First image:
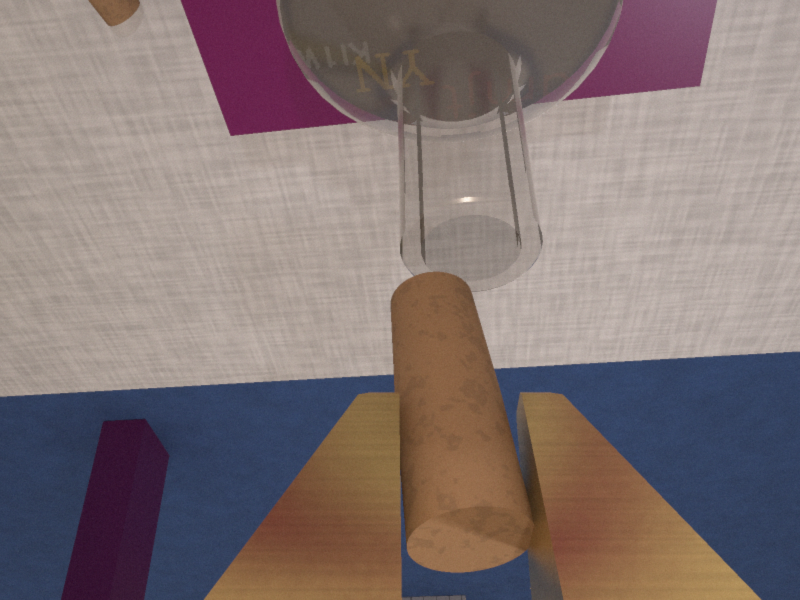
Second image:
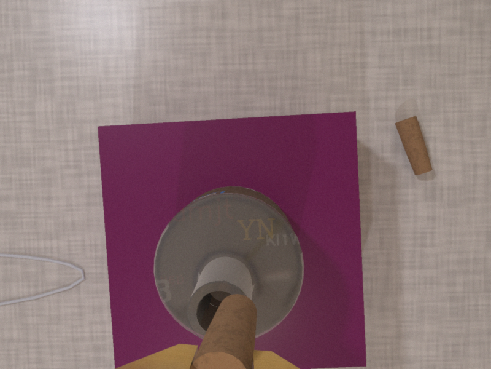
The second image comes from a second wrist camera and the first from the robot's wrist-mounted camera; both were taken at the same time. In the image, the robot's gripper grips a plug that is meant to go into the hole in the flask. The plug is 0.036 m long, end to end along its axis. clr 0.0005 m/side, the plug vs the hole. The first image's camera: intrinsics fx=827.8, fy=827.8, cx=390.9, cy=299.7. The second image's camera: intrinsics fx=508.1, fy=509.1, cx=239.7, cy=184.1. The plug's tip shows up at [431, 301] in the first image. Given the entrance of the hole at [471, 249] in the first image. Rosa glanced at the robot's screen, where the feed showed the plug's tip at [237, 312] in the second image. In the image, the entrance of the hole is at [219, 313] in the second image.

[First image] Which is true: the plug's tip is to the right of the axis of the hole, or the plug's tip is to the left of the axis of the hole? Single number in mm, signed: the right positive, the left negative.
-6.0
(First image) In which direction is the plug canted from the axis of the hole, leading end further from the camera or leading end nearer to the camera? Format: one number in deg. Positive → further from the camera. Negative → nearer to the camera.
7
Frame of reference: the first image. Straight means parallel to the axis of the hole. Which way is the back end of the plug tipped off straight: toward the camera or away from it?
The back end is tipped toward the camera.
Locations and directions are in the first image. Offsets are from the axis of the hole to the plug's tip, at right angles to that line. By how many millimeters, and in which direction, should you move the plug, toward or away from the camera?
2.4 mm toward the camera
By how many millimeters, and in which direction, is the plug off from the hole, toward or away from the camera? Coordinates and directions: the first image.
2.4 mm away from the camera
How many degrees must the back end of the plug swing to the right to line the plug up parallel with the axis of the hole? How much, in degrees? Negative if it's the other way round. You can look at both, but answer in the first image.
-5
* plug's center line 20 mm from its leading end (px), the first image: [450, 418]
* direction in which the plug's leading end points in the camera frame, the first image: [-0.08, -0.70, 0.70]
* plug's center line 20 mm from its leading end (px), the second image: [228, 345]
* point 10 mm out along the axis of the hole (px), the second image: [217, 324]
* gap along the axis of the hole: 6.9 mm
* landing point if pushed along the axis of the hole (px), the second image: [238, 305]
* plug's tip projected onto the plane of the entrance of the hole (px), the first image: [429, 263]
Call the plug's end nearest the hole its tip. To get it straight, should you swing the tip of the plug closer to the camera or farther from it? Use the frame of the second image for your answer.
farther
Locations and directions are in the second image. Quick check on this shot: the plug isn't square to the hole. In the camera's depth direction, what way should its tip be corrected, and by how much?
Away from the camera, 7°
